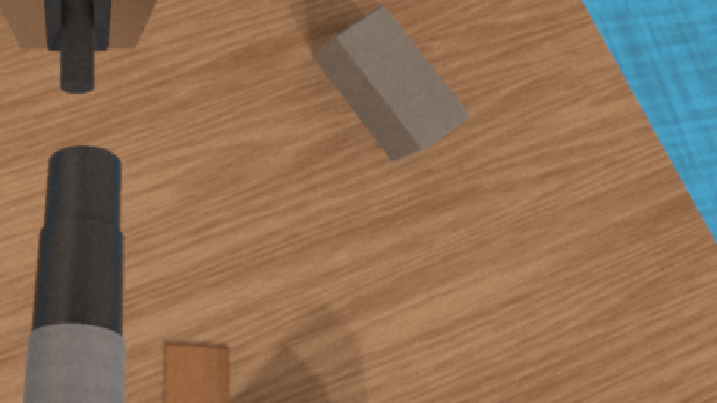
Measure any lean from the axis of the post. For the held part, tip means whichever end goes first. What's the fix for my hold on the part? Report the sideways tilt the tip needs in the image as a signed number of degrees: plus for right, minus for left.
-2°
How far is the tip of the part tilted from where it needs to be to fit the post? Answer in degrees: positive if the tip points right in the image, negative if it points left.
+2°
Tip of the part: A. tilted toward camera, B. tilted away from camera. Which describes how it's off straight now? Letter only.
B
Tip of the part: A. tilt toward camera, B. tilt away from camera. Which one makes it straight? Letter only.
A
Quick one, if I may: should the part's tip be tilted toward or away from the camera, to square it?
Toward
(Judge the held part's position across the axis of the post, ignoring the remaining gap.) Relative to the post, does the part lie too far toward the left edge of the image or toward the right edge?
It lies too far toward the right edge.
